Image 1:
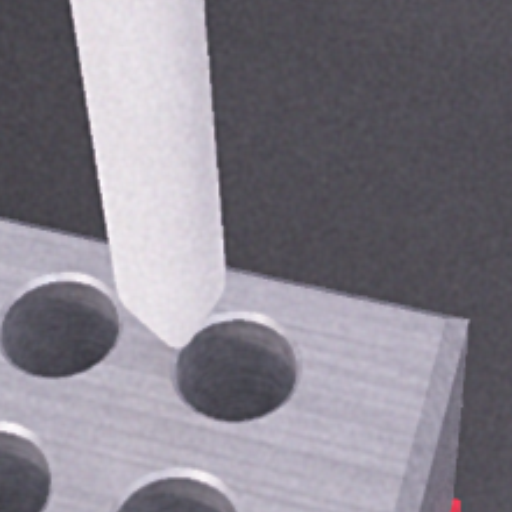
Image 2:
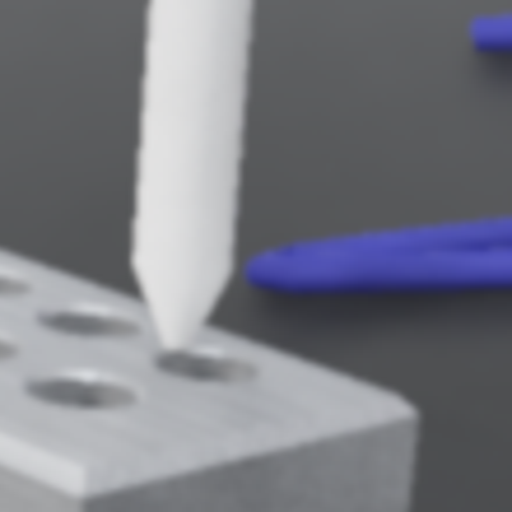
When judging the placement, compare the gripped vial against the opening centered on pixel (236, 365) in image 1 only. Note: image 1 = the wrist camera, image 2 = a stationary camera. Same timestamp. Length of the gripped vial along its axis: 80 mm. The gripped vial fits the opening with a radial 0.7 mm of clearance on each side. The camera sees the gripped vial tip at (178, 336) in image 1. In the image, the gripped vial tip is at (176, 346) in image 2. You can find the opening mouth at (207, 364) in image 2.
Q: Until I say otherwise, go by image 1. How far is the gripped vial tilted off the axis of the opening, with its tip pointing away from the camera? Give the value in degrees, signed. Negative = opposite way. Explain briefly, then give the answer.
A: Tip at (178, 336)
30 mm back along its center line: (152, 125)
If it were straight, that would be at (152, 125)
The difference has a component of 0.0 px away from the camera
At about 8.79 px/mm, that's 0.0 / 8.79 = 0.0 mm
Its back end leans asin(0.0 / 30) = 0° that way
So: 0
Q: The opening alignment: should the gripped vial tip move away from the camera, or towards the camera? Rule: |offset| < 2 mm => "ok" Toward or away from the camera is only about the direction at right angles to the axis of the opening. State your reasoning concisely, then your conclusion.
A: Image 1: tip at (178, 336), opening at (236, 365)
Image 2: tip at (176, 346), opening at (207, 364)
Let g be the gap along the axis, d the offset away from image 1's camera, and s the offset to the right in image 1
s ≈ -5.2 mm
In image 1 it looks 3.2 mm out along the axis: 0.57 g + 0.82 d + 0.02 s = 3.2
In image 2 it looks 1.8 mm out along the axis: 0.96 g + 0.27 d - 0.1 s = 1.8
Solving: g = 0.2 mm, d = 3.9 mm
So: towards
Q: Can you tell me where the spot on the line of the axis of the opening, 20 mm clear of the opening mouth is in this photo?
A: (225, 232)
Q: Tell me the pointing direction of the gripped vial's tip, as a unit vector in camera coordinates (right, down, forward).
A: [0.05, 0.70, 0.71]
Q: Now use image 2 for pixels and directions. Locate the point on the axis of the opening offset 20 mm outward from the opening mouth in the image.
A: (221, 186)
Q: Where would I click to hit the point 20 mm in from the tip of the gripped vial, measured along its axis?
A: (189, 169)
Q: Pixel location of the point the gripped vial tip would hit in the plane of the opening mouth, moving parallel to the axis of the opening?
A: (176, 347)
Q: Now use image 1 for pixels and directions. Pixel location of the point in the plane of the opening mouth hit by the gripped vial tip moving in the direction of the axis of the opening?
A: (178, 337)
